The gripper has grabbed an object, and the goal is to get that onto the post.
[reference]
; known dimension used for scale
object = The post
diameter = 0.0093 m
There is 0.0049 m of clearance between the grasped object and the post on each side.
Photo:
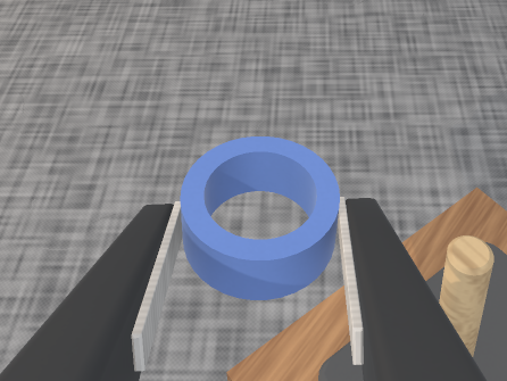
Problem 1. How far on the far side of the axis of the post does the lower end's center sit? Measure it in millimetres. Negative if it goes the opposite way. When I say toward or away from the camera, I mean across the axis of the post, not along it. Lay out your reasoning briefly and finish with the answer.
Lower end at (259,232), post at (470,252)
Gap along the axis ≈ 18.2 mm
Pushed straight on, it lands at (264,292)
Its miss has a component of 60.7 px to the near side
Scale that way ≈ 4.53 px/mm
Offset = 60.7 / 4.53 = 13.4 mm
So: -13.4
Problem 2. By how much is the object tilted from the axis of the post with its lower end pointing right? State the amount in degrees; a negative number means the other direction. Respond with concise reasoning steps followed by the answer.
Lower end at (259,232)
10 mm back along its center line: (260,194)
If it were straight, that would be at (256,195)
The difference has a component of 3.8 px right
At about 5.84 px/mm, that's 3.8 / 5.84 = 0.7 mm
Its back end leans asin(0.7 / 10) = 4° that way, so its lower end points left
So: -4
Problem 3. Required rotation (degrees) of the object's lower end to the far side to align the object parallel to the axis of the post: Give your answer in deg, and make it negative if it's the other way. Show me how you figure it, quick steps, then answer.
If it were straight, the object would be seen about 37° from end-on
It's seen about 39° from end-on
Its back end leans 39 - 37 = 2° to the far side, so its lower end points to the near side
So: 2
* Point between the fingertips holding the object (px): (260,212)
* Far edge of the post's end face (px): (469,236)
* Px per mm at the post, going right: 5.1
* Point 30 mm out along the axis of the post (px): (490,147)
